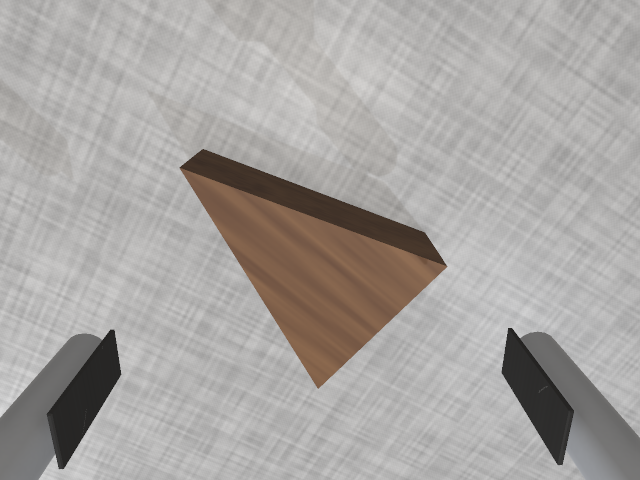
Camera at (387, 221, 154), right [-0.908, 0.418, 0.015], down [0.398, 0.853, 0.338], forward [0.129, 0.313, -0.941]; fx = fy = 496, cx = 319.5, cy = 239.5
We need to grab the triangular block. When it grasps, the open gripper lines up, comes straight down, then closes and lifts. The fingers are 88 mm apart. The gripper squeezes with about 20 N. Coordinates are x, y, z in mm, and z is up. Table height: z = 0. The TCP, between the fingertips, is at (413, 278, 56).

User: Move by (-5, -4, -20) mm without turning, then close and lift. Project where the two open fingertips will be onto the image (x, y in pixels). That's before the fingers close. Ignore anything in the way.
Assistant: (156, 290) and (491, 289)

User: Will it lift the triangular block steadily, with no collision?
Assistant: No

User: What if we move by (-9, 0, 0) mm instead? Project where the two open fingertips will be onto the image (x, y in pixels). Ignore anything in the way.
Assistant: (153, 337) and (542, 335)

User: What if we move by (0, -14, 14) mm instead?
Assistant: (53, 334) and (508, 332)

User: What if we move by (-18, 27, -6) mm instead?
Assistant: (249, 395) and (597, 393)

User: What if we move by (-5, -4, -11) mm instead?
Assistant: (145, 307) and (503, 306)

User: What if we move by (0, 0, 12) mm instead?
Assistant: (96, 384) and (525, 382)
